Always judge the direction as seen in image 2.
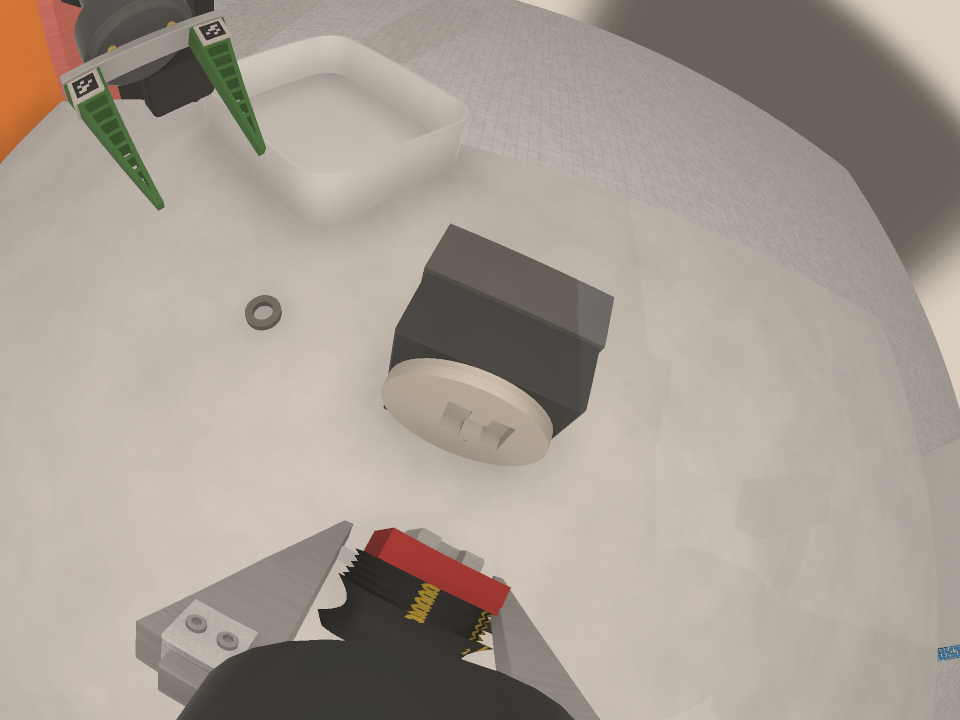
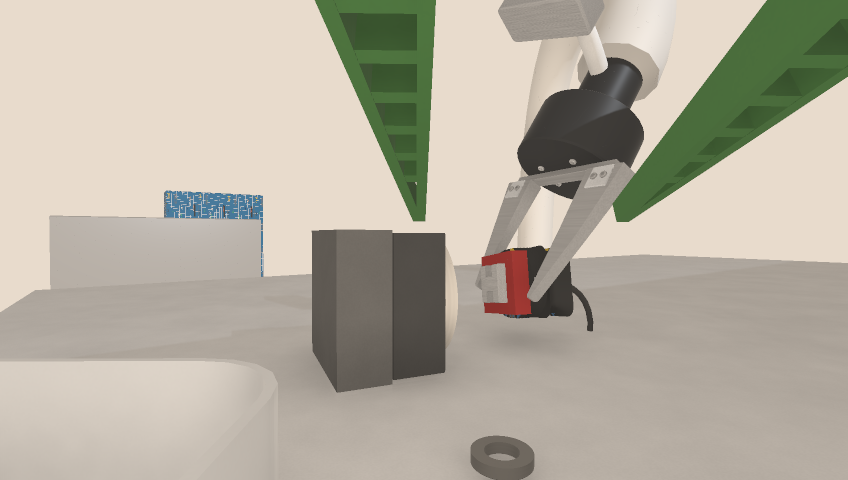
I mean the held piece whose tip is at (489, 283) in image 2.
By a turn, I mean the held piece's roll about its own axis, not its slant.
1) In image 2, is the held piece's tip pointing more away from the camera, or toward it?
Toward
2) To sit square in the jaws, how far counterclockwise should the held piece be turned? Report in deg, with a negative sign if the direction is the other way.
-9
